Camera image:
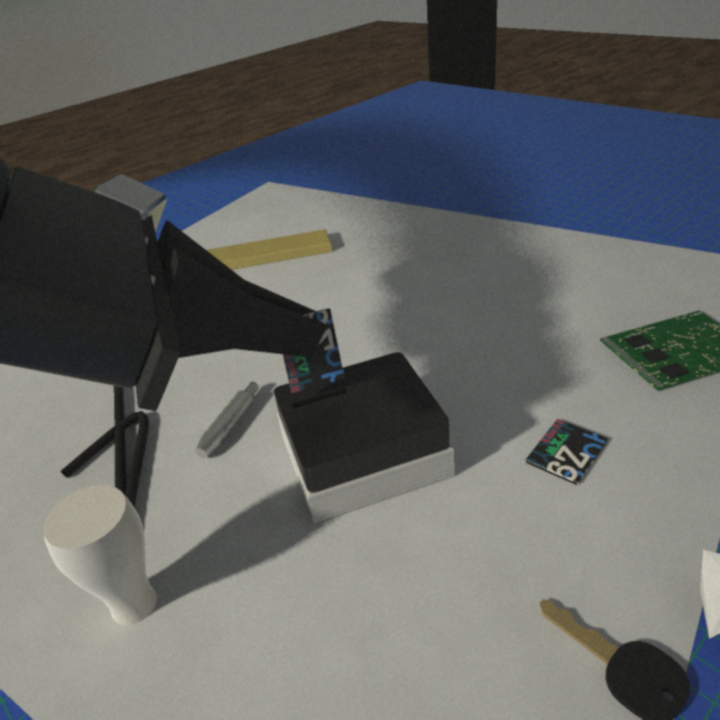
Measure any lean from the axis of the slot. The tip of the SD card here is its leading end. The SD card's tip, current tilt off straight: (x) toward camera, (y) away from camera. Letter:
x

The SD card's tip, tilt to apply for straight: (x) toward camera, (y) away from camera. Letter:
y

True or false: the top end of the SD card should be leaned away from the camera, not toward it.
False

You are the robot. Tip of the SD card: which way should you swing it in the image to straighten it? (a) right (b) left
b

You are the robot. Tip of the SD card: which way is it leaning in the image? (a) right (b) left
a
